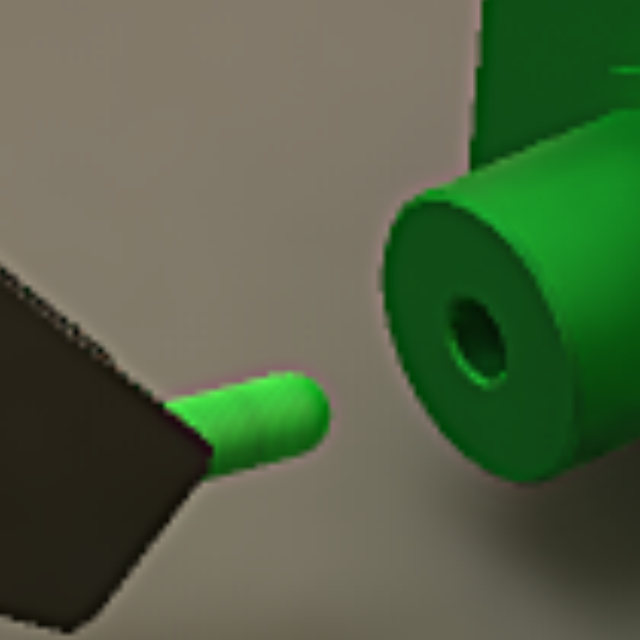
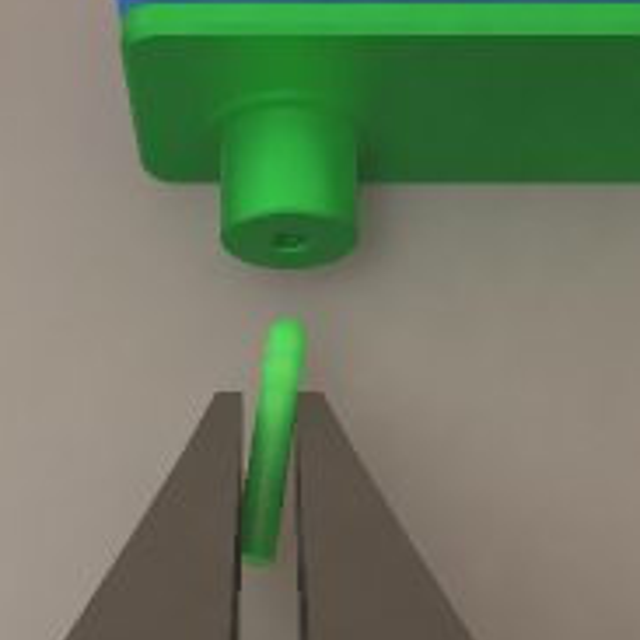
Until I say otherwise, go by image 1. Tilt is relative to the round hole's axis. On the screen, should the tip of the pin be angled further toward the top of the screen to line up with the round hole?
Yes
